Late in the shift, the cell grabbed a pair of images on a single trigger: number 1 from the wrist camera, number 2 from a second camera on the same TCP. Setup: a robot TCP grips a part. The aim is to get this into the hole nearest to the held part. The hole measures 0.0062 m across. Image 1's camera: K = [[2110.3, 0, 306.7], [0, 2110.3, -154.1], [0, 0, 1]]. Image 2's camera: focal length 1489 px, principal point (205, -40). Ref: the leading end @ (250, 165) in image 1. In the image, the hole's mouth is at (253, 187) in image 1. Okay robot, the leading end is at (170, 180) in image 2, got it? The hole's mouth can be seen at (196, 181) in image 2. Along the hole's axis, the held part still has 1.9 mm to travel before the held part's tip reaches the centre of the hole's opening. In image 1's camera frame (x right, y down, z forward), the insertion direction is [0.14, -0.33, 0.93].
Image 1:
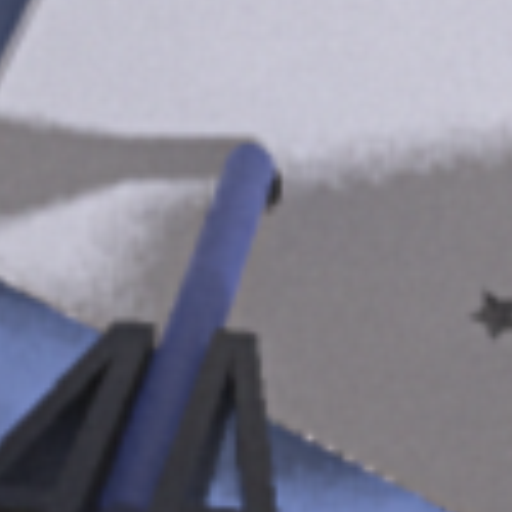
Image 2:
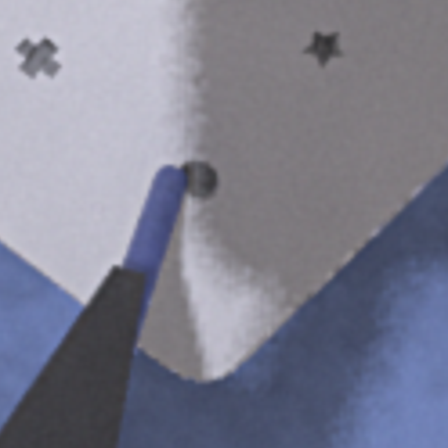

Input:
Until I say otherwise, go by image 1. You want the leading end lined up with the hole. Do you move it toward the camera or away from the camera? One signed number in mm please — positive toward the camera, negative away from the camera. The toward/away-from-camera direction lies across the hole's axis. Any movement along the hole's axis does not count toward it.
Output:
-3.6
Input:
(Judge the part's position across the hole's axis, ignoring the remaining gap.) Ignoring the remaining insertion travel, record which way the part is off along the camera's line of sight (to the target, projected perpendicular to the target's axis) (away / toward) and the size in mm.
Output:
Toward, 3.6 mm
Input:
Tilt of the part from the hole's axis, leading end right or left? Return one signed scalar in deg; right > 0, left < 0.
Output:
0
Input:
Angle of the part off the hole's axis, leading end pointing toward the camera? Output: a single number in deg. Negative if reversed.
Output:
0
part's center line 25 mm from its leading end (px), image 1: (208, 288)
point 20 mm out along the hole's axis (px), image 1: (220, 284)
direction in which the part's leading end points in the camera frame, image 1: [0.14, -0.33, 0.93]
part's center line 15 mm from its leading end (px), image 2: (154, 230)
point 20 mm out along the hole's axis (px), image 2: (175, 248)
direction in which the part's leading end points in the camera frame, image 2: [0.14, -0.33, 0.93]
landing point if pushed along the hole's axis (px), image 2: (172, 175)
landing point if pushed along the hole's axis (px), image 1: (253, 157)
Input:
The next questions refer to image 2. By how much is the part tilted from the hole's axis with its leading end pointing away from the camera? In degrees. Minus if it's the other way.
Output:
0
